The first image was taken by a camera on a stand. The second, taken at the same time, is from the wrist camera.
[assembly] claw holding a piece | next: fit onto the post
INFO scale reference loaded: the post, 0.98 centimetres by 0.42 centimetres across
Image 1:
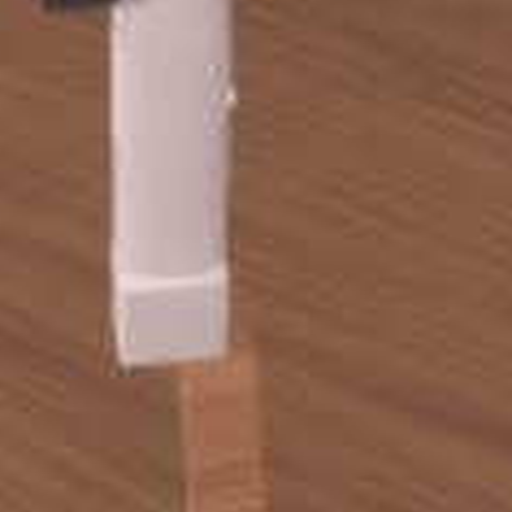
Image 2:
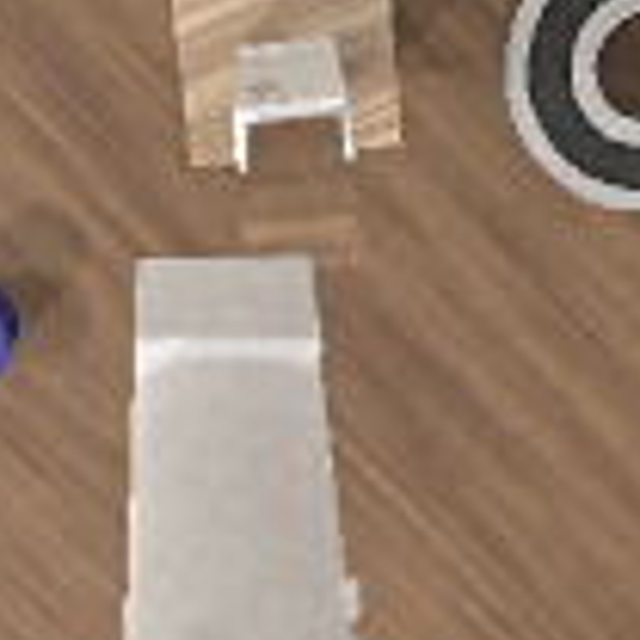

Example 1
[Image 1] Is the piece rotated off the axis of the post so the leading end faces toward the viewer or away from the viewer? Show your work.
If it were straight, the piece would be seen about 52° from end-on
It's seen about 39° from end-on
Its back end leans 52 - 39 = 13° toward the viewer, so its leading end points away from the viewer
Final answer: Away
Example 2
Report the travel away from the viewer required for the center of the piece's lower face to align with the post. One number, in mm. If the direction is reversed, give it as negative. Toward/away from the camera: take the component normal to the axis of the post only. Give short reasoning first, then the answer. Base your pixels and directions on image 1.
Leading end at (170, 338), post at (214, 332)
Gap along the axis ≈ 3.1 mm
Pushed straight on, it lands at (171, 356)
Its miss has a component of 21.2 px toward the viewer
Scale that way ≈ 4.63 px/mm
Offset = 21.2 / 4.63 = 4.6 mm
Final answer: 4.6
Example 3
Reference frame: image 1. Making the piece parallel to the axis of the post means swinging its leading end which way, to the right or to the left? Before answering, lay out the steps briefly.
Leading end at (170, 338)
50 mm back along its center line: (171, 76)
If it were straight, that would be at (146, 20)
The difference has a component of 21.1 px to the right
At about 8.11 px/mm, that's 21.1 / 8.11 = 2.6 mm
Its back end leans asin(2.6 / 50) = 3° that way, so its leading end points to the left
Final answer: Right
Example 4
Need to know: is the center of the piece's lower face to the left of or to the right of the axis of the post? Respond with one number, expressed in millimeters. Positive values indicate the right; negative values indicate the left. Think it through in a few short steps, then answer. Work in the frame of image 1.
Leading end at (170, 338), post at (214, 332)
Gap along the axis ≈ 3.1 mm
Pushed straight on, it lands at (171, 356)
Its miss has a component of 44.9 px to the left
Scale that way ≈ 7.48 px/mm
Offset = 44.9 / 7.48 = 6.0 mm
Final answer: -6.0
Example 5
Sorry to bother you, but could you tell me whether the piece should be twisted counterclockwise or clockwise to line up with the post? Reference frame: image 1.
Counterclockwise
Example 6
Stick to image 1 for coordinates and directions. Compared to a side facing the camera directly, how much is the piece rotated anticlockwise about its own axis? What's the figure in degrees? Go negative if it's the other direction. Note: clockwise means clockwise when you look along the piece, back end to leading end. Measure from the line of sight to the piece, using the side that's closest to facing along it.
8
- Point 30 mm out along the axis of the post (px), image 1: (202, 148)
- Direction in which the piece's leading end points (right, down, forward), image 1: [-0.01, 0.72, 0.70]
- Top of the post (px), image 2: (302, 246)
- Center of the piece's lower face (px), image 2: (224, 303)
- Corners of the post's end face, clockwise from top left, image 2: (254, 239), (348, 229), (351, 254), (257, 264)
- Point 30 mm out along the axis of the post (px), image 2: (309, 323)
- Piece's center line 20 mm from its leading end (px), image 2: (229, 416)
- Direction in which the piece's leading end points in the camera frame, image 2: [-0.03, -0.52, 0.86]
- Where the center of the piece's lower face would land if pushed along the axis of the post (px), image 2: (225, 295)
